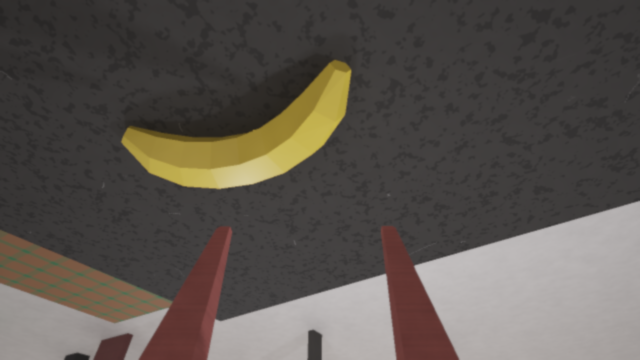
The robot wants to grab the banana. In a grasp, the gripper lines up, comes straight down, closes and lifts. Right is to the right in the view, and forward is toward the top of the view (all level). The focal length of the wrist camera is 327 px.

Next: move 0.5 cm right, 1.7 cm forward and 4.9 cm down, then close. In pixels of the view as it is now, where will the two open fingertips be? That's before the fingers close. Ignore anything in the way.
(253, 130) and (385, 128)

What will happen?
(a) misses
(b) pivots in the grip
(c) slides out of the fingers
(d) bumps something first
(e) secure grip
a
